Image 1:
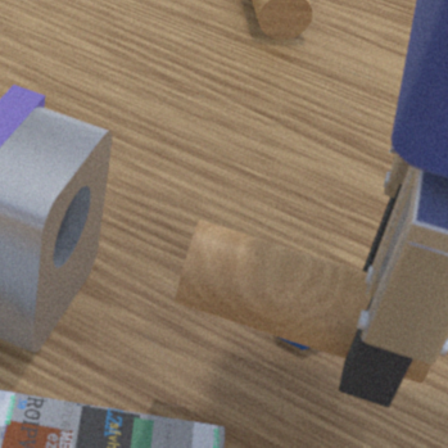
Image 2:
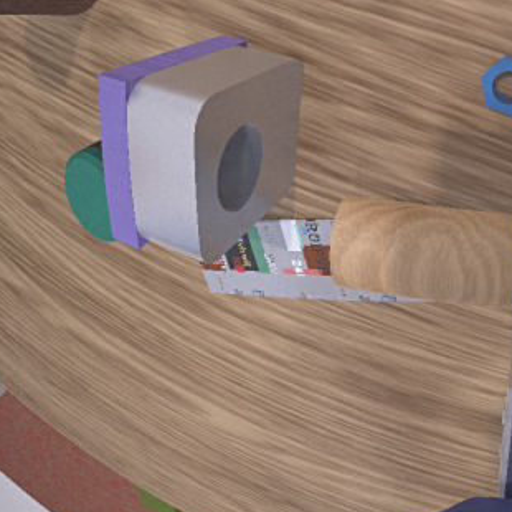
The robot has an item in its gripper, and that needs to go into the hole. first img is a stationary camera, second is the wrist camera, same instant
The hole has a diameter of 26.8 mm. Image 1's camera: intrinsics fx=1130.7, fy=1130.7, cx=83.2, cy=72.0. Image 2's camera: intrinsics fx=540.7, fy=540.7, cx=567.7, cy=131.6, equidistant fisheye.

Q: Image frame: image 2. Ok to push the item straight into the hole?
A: No. Swing the item's rear end 7° toward the bottom of the picture, pivoting on its tip. Move the item 11 mm toward the top of the picture and 5 mm further from the camera. Then push it straight in.
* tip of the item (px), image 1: (187, 261)
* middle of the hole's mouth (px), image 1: (72, 226)
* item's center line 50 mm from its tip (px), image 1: (358, 315)
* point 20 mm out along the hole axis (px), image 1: (131, 249)
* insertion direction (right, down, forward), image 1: [-0.90, -0.30, 0.30]
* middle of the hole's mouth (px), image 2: (241, 168)
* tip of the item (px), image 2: (345, 241)
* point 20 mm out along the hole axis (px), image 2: (298, 185)
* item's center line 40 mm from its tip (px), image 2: (493, 260)
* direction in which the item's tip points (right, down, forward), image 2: [-0.99, -0.11, -0.08]
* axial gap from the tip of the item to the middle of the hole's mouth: 39 mm
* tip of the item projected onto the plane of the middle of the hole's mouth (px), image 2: (223, 202)
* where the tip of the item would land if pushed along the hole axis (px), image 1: (65, 214)

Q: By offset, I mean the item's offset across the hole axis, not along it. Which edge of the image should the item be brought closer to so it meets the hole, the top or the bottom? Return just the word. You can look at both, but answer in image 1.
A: bottom

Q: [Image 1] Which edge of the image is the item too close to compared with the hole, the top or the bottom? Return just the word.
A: top
